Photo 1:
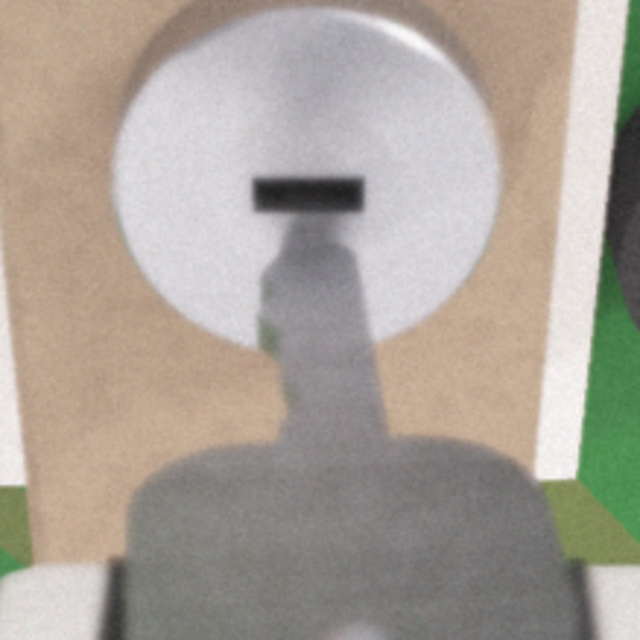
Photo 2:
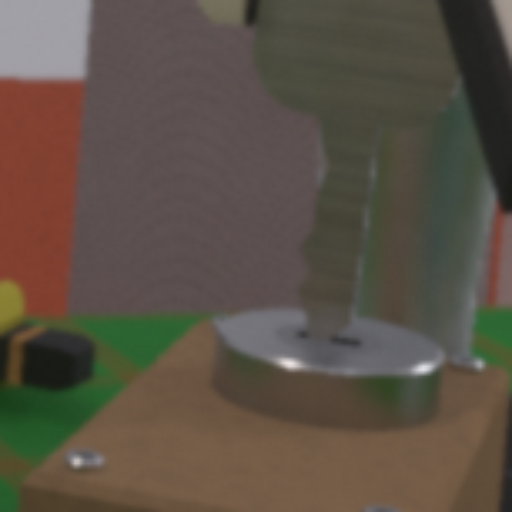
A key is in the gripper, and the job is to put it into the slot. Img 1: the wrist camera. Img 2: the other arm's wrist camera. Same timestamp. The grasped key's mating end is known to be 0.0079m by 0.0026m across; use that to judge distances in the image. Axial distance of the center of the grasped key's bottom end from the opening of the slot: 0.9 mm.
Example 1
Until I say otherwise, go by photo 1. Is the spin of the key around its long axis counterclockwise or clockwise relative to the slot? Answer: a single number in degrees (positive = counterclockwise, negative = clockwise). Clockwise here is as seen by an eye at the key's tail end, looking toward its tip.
+1
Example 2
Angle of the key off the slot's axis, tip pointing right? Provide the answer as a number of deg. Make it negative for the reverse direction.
-3
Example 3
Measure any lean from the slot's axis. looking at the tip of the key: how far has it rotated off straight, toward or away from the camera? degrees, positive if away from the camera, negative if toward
+2°
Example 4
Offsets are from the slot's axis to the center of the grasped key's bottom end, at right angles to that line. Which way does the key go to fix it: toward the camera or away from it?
Toward the camera, 4 mm.
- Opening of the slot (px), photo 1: x=308, y=194
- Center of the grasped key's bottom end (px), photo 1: x=299, y=249
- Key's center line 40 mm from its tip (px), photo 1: x=345, y=579
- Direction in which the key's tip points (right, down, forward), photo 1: [-0.10, -0.61, 0.79]
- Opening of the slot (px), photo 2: x=329, y=339
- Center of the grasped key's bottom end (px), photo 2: x=318, y=338
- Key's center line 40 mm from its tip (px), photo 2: x=361, y=24
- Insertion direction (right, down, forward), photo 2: [-0.07, 1.00, 0.07]
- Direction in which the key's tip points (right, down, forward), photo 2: [-0.12, 0.99, 0.05]
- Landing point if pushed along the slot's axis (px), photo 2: x=317, y=345
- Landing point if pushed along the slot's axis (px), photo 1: x=299, y=243
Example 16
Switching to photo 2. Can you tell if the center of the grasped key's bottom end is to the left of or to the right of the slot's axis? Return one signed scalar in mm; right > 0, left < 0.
-1
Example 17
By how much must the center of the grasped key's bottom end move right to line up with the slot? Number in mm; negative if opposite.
+1
